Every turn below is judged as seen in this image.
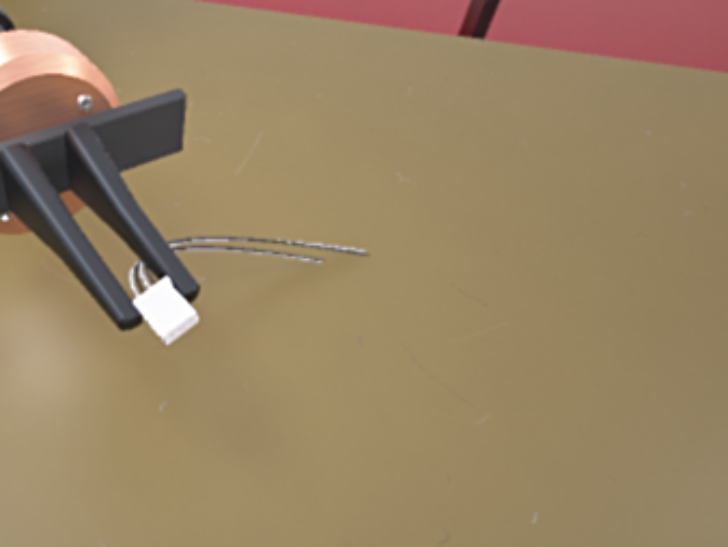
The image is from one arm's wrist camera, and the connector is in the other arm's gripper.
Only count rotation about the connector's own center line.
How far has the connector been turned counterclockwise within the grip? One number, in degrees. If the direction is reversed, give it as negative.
19
